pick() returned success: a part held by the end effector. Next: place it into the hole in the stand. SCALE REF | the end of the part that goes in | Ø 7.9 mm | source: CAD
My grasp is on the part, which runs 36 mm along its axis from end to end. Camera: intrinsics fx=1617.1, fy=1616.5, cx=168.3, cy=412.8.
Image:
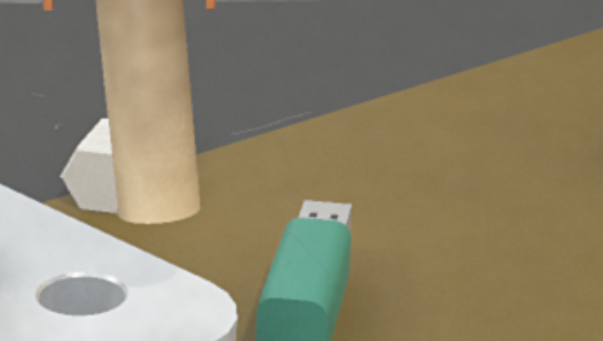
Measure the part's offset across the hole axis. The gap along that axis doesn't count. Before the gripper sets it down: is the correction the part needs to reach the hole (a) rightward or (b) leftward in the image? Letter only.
b
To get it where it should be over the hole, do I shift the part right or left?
left
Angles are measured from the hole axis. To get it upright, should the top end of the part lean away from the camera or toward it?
toward
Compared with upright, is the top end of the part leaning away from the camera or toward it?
away
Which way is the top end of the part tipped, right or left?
It's tipped left.
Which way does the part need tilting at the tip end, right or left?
Left
